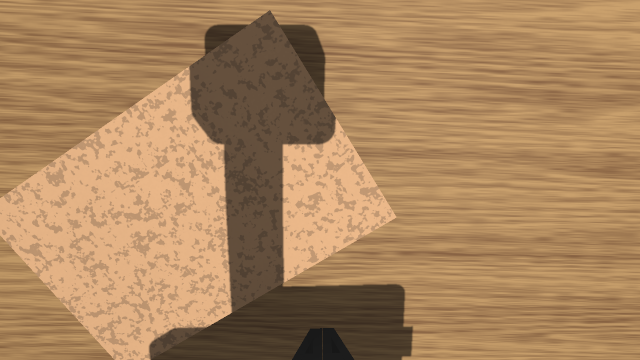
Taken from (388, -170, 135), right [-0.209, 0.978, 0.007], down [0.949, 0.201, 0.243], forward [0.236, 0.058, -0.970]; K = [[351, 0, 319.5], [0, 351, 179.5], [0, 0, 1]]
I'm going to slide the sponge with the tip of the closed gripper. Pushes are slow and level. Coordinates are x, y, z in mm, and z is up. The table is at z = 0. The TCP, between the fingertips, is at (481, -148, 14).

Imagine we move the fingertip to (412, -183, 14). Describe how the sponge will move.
It slides, and turns counterclockwise by about 35° (seen from above).
